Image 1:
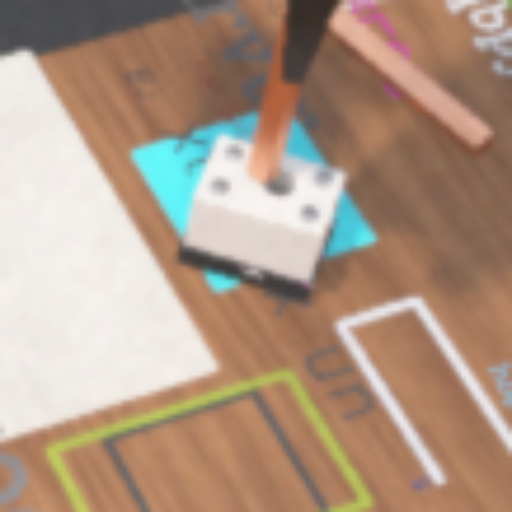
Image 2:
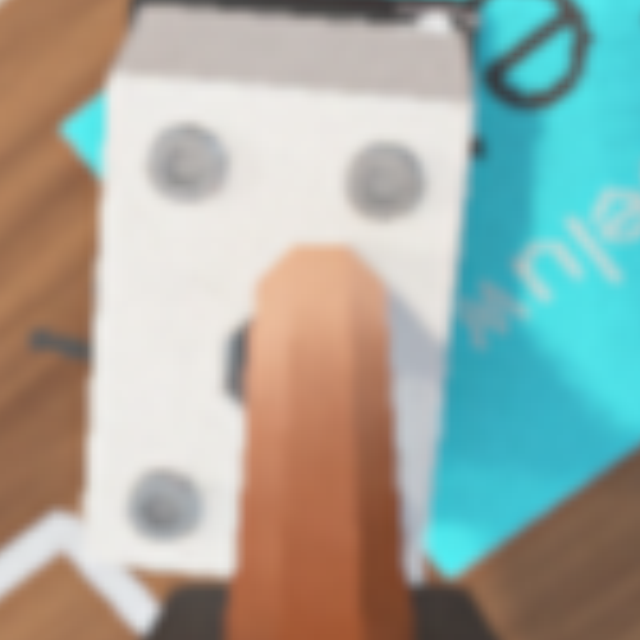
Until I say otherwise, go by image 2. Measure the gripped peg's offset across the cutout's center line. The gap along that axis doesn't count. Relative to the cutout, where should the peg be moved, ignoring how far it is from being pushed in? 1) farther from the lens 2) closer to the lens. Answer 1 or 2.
1
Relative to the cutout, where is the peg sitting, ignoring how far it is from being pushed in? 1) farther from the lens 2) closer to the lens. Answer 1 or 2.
2
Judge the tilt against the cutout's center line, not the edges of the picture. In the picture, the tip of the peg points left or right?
left
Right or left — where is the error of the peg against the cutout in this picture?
Right
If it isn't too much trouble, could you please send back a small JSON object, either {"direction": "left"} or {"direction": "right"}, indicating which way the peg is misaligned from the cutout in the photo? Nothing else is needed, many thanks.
{"direction": "right"}
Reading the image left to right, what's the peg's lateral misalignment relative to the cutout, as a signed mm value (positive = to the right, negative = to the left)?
+1.5 mm
